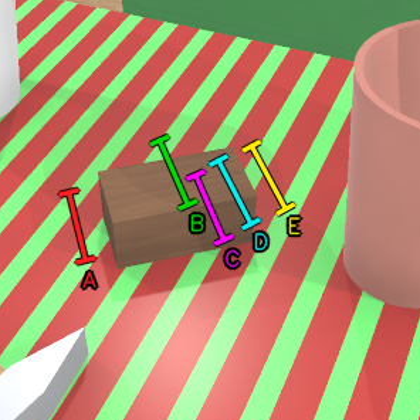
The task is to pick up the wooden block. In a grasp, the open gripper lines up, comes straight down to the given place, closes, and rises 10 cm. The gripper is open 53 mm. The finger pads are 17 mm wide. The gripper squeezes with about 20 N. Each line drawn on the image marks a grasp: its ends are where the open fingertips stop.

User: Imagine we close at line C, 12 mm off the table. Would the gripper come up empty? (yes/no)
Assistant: no
